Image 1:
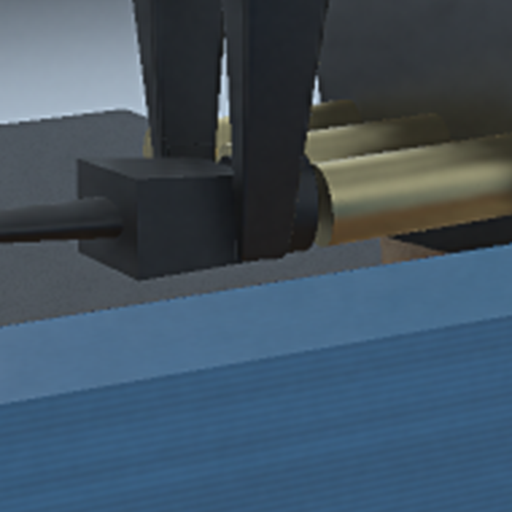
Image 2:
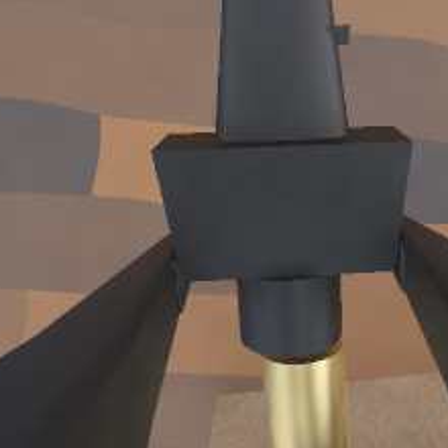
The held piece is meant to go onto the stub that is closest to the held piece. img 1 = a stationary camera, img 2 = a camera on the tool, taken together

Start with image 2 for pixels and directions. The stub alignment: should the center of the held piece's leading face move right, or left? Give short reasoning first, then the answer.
Leading end at [291, 333], stub at [301, 346]
Gap along the axis ≈ 4.9 mm
Pushed straight on, it lands at [292, 350]
Its miss has a component of 8.9 px left
Scale that way ≈ 3.76 px/mm
Offset = 8.9 / 3.76 = 2.4 mm
So: Right
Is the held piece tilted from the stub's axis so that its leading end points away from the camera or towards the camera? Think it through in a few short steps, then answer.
If it were straight, the held piece would be seen about 68° from end-on
It's seen about 64° from end-on
Its rear end leans 68 - 64 = 4° towards the camera, so its leading end points away from the camera
So: Away
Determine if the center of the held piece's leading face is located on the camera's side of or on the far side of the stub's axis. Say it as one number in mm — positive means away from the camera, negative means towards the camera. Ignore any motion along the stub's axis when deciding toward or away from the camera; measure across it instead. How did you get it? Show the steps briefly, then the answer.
Image 2: leading end at [291, 333], stub at [301, 346]
Image 1: leading end at [302, 200], stub at [317, 205]
Let g be the gap along the axis, d the offset away from image 2's camera, and s the offset to the right in image 2
s ≈ -2.4 mm
In image 2 it looks 3.5 mm out along the axis: 0.92 g + 0.4 d = 3.5
In image 1 it looks -2.0 mm across the axis (down is positive): 0.99 d - 0.16 s = -2.0
Solving: g = 4.9 mm, d = -2.4 mm
So: -2.4
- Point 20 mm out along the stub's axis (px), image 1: [245, 217]
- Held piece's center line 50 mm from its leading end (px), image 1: [113, 216]
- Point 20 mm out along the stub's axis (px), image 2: [295, 275]
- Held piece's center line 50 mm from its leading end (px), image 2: [283, 144]
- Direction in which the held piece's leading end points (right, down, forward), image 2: [0.02, 0.96, 0.29]
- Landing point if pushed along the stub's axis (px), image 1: [319, 197]
